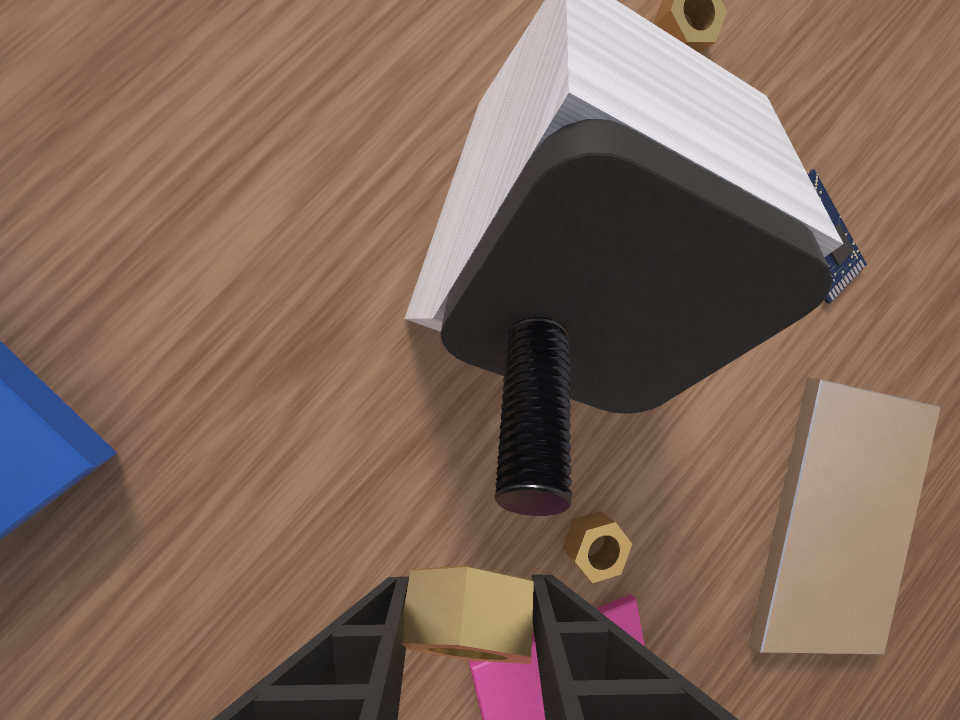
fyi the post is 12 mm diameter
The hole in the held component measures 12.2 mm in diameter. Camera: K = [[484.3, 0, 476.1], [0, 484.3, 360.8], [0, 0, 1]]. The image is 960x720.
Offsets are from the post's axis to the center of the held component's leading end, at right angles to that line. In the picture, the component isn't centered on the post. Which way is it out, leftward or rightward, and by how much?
Leftward, 8.4 mm
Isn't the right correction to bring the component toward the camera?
Yes
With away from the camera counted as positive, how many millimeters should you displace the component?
-13.6 mm
